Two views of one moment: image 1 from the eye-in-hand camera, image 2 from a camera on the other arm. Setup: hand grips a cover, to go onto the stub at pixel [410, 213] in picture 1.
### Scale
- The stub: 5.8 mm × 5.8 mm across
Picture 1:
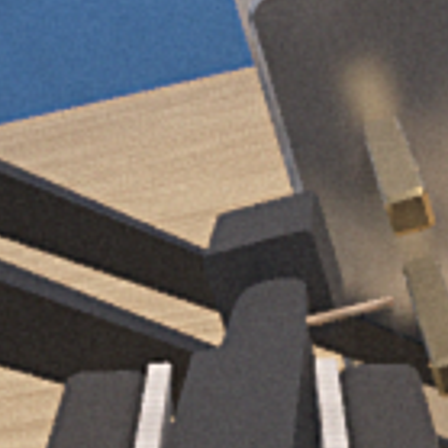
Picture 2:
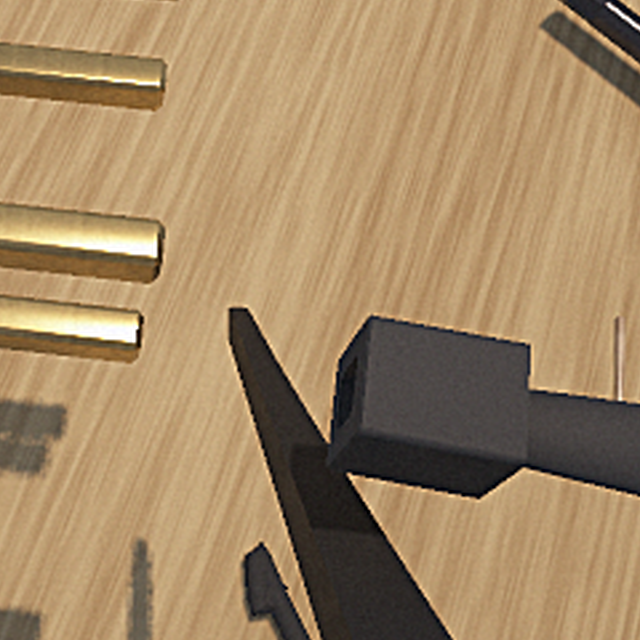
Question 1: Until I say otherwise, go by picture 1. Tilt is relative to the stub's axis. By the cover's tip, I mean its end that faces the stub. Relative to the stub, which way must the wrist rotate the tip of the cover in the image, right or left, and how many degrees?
Left, 4.5 degrees

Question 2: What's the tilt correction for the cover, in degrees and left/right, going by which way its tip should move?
4.5° left

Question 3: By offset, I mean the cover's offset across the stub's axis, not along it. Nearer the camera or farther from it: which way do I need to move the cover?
Farther from it.

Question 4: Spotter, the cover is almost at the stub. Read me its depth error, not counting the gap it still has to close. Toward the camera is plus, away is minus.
+4.9 mm

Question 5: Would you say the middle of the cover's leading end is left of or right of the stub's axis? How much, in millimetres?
16.7 mm left

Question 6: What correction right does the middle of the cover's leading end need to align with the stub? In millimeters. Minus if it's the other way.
+16.7

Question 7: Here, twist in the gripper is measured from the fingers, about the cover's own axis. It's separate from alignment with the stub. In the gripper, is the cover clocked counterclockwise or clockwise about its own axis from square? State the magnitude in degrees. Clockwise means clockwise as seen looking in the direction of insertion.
15.3° counterclockwise

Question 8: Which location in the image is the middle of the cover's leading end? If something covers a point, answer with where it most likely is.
(279,249)

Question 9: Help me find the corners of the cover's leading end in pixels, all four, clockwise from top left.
(214,213), (315,187), (344,283), (244,309)

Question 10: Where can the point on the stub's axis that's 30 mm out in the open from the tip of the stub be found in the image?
(437,291)

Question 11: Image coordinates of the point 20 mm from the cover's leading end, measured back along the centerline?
(268,311)

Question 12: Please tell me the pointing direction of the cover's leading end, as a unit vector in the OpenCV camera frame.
[0.04, -0.22, 0.98]

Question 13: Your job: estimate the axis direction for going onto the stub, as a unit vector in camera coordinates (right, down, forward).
[-0.04, -0.20, 0.98]

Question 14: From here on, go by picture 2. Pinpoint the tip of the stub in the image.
(161,253)

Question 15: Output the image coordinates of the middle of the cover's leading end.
(346,393)

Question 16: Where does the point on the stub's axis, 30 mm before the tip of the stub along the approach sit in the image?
(442,284)

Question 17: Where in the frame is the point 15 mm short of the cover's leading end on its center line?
(503,423)

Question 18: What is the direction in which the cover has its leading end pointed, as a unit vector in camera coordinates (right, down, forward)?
[-0.98, -0.19, 0.08]

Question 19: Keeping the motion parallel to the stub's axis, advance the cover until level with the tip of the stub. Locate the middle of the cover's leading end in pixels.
(155,371)

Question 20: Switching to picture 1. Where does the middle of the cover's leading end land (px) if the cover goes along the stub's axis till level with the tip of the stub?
(277,204)

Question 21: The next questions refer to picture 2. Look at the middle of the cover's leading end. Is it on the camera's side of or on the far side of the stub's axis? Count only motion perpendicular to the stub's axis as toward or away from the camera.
camera's side

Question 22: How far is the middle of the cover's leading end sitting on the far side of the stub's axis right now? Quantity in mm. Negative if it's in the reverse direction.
-12.4

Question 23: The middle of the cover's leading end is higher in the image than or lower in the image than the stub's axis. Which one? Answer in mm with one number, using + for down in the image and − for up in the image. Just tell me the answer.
+12.2

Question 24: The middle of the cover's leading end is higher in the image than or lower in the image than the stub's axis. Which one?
lower
